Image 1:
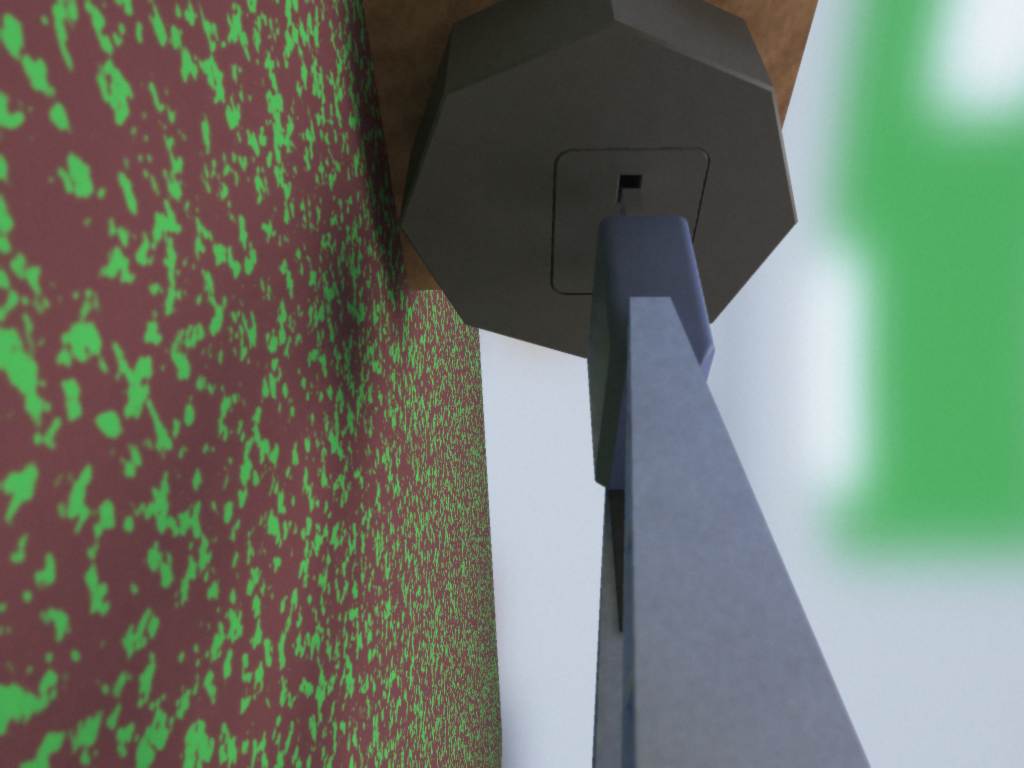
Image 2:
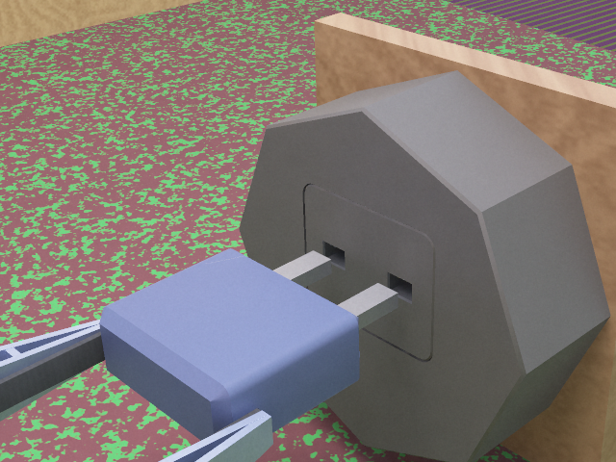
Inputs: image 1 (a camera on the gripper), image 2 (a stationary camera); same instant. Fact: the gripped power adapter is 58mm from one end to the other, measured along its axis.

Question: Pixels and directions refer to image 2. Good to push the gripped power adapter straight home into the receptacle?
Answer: Yes. It's lined up and straight, so push it straight in.
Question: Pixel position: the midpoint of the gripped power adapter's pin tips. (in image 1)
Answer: (625, 237)
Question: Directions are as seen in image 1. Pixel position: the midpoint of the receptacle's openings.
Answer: (624, 227)
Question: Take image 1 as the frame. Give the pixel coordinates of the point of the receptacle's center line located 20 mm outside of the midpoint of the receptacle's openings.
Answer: (632, 283)
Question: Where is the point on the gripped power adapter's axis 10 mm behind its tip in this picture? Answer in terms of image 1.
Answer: (628, 265)
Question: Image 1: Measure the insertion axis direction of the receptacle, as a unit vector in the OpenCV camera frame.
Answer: [0.01, -0.76, 0.65]
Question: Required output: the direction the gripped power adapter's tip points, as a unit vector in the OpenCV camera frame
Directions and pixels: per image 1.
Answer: [0.02, -0.76, 0.65]
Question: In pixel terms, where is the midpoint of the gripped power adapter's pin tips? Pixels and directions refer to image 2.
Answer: (355, 277)
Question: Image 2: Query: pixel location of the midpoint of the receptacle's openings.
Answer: (365, 271)
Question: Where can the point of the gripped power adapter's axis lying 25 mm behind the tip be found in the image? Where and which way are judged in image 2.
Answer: (276, 319)
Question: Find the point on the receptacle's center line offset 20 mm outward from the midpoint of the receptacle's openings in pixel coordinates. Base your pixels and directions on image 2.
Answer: (304, 303)
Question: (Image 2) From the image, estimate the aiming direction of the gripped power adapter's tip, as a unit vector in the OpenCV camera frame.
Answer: [0.73, -0.35, 0.58]
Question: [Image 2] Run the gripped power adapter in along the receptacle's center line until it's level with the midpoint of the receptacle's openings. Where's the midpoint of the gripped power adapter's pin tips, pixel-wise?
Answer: (366, 271)
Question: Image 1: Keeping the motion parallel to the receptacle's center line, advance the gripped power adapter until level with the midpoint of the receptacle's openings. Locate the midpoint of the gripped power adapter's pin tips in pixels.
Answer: (623, 228)
